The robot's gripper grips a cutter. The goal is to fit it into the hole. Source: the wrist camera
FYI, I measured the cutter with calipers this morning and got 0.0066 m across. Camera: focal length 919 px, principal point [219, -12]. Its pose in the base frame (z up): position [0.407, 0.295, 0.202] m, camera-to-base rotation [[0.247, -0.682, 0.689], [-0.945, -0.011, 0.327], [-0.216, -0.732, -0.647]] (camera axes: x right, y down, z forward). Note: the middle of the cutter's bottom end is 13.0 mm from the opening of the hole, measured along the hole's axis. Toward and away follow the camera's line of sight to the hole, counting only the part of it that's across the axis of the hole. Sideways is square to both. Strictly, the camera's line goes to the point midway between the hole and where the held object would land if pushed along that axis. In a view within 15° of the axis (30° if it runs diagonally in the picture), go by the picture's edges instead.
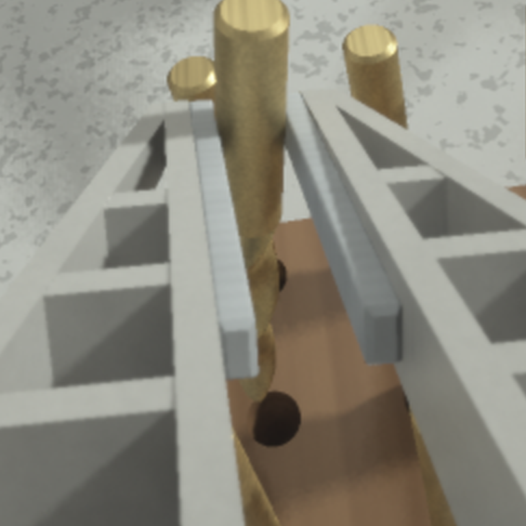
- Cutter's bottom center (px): [250, 379]
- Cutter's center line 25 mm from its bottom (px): [250, 269]
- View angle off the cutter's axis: 26.8°
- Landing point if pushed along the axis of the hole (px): [268, 421]

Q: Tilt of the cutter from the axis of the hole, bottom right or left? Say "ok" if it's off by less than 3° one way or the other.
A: Left

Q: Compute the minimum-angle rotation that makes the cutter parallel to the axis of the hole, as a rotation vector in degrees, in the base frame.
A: [-11, -4, 0]

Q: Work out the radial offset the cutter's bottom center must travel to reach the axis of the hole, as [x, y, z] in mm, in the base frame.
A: [0.5, -0.6, 0.0]

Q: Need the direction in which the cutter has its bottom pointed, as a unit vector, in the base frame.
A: [-0.07, 0.18, -0.98]

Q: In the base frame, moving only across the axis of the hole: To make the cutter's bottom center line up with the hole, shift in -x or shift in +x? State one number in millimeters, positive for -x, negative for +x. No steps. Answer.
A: -1

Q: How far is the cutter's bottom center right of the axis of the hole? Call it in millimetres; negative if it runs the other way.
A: -1
